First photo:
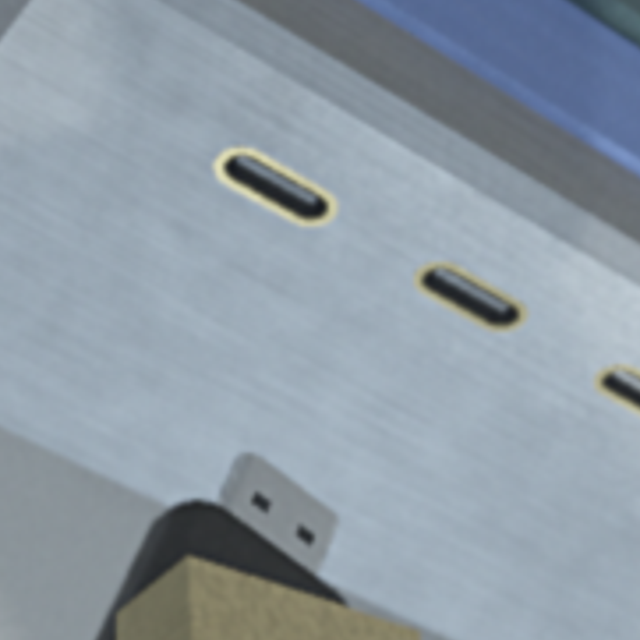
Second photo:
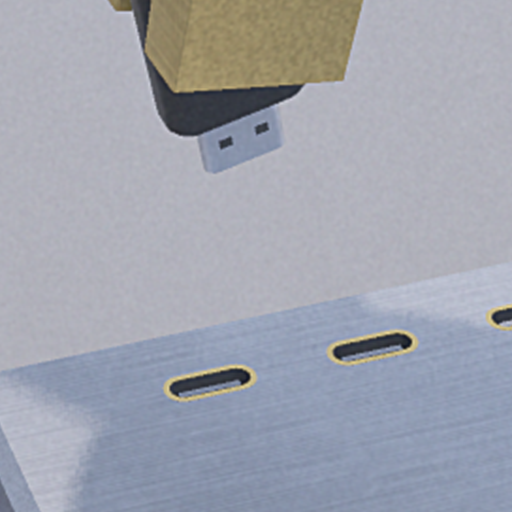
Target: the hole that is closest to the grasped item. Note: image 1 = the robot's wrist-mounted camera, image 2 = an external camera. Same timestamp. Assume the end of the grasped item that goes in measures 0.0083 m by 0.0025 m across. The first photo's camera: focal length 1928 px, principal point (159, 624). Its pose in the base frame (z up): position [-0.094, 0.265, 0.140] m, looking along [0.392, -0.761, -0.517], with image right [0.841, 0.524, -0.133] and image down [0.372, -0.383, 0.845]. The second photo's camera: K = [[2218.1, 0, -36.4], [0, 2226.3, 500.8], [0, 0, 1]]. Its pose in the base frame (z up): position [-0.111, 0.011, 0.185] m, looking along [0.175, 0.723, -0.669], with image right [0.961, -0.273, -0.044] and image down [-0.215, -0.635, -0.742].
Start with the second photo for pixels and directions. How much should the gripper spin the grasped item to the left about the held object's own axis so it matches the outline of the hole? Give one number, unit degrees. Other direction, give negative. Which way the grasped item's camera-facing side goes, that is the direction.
0
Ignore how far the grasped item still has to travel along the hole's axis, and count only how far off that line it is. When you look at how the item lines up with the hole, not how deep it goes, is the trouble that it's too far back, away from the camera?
Yes
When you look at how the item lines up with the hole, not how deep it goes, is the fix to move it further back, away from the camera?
No
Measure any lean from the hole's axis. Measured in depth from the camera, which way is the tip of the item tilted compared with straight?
Away from the camera
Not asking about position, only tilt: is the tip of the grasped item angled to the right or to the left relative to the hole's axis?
right
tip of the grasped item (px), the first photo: (288, 489)
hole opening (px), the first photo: (276, 187)
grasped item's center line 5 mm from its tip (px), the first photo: (264, 545)
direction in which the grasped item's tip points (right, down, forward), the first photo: [0.35, -0.75, 0.56]
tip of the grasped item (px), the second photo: (244, 155)
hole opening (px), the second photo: (210, 383)
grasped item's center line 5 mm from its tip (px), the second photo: (236, 114)
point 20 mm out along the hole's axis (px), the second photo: (216, 221)
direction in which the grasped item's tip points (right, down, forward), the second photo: [0.25, 0.64, 0.72]
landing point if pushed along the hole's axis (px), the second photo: (234, 368)
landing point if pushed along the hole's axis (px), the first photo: (323, 197)
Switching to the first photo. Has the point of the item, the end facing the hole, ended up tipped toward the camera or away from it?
Away from it
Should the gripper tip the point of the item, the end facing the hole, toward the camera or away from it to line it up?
Toward the camera
